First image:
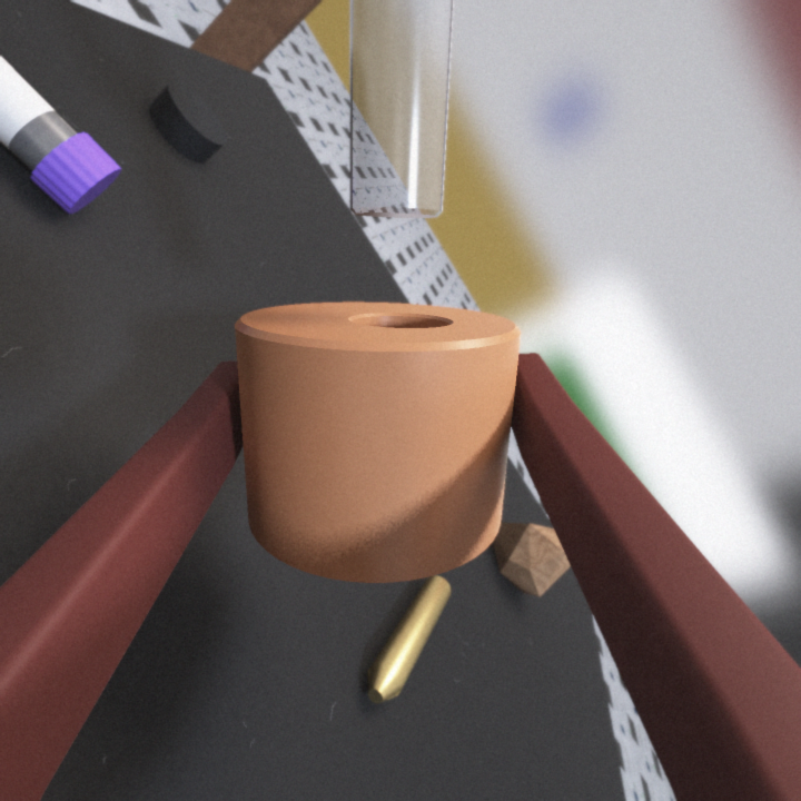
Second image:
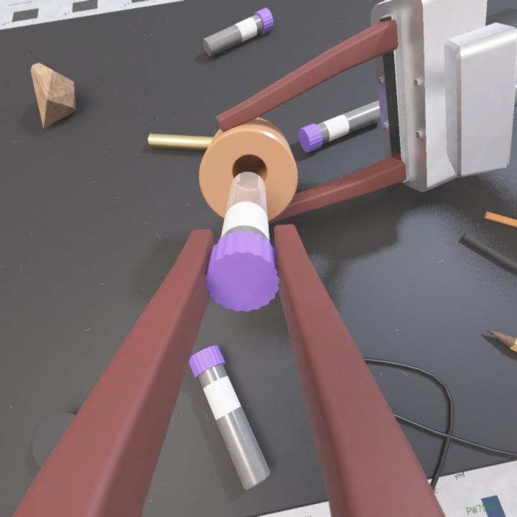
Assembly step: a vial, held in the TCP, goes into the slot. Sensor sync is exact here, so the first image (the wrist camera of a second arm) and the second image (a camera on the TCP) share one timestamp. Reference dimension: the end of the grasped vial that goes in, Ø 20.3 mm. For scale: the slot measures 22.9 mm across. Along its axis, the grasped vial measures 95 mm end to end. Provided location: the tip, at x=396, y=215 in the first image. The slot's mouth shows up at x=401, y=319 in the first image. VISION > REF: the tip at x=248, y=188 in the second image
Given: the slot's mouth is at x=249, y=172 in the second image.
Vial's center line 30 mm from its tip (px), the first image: x=400, y=57
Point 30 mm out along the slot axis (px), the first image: x=405, y=178
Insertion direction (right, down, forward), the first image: [-0.03, 0.95, 0.30]
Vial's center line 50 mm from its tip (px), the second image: x=245, y=225
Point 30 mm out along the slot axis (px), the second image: x=248, y=188
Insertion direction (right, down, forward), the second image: [0.00, -0.53, 0.85]
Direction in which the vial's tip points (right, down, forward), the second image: [0.00, -0.53, 0.85]
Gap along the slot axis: 23 mm
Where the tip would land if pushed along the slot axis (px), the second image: x=248, y=176
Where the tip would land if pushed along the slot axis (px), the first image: x=393, y=318
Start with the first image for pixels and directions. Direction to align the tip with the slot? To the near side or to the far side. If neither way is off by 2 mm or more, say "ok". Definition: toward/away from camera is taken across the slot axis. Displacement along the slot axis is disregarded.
ok
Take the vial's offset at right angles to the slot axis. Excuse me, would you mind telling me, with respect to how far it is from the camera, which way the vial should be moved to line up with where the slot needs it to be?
Nearer the camera
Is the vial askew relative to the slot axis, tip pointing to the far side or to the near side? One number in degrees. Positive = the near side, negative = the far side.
0.0
